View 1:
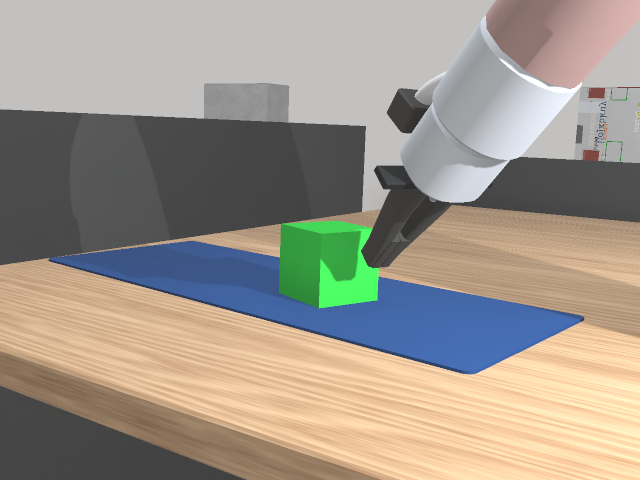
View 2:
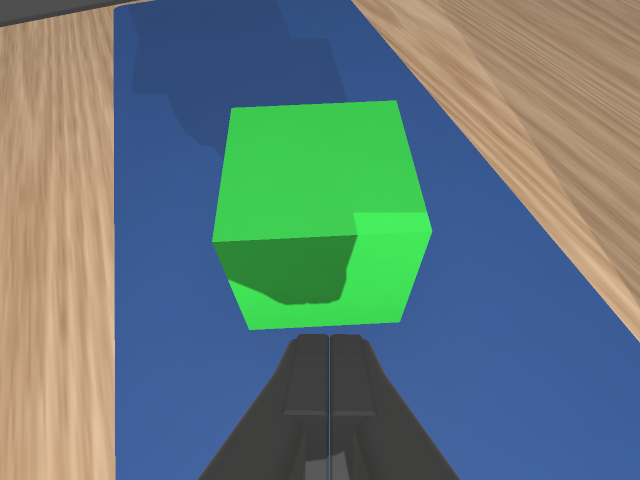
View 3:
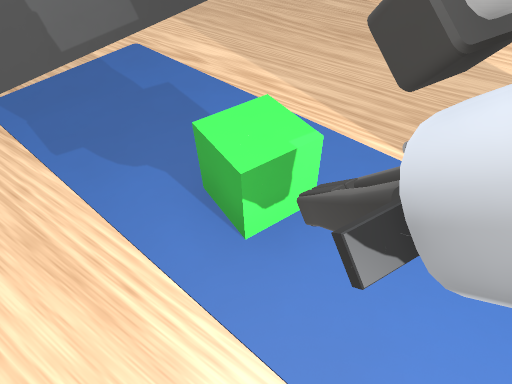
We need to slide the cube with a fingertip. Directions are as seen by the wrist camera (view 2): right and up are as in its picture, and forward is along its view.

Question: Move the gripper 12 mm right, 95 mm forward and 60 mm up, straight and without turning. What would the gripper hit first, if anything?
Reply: The cube

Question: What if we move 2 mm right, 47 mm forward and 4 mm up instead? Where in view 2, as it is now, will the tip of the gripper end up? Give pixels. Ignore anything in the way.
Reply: (330, 320)

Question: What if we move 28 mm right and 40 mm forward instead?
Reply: (400, 334)
